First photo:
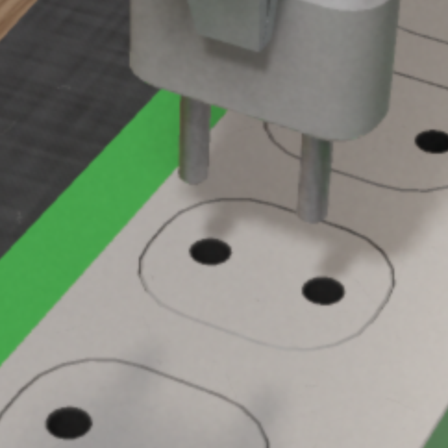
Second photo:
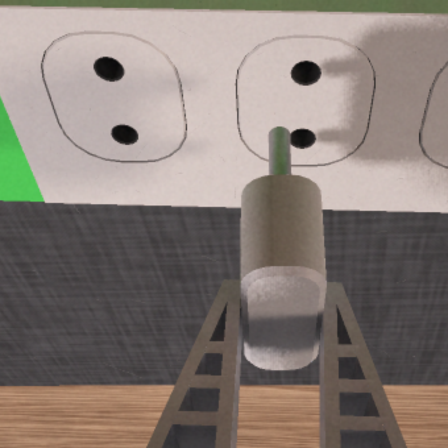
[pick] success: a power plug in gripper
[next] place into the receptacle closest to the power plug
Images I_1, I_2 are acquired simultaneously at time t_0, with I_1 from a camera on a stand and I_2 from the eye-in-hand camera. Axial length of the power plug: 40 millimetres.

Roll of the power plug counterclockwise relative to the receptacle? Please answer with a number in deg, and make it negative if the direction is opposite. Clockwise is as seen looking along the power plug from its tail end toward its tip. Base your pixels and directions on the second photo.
0

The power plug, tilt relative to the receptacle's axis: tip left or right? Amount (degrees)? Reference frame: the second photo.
left, 2 deg

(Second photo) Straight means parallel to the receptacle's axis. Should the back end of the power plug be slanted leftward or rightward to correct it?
It should be slanted leftward.

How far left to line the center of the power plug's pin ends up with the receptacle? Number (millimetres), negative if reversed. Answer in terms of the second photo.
-5.2

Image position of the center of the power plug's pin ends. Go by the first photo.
[251, 196]

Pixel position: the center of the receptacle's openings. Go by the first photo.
[266, 271]

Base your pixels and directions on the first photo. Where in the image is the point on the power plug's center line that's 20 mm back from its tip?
[258, 78]

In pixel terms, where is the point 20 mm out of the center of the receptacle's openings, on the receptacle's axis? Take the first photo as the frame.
[270, 165]

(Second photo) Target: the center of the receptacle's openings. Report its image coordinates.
[304, 107]

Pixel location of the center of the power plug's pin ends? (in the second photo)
[278, 165]

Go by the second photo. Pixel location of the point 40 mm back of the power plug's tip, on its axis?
[282, 328]

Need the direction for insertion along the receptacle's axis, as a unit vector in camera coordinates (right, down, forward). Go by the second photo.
[0.04, -0.88, 0.46]

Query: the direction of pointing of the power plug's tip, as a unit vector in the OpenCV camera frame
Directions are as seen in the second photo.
[-0.01, -0.88, 0.47]

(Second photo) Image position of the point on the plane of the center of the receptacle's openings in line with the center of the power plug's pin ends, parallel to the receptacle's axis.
[280, 106]

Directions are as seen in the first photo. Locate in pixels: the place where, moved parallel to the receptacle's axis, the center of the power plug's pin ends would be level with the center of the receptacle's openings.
[248, 290]
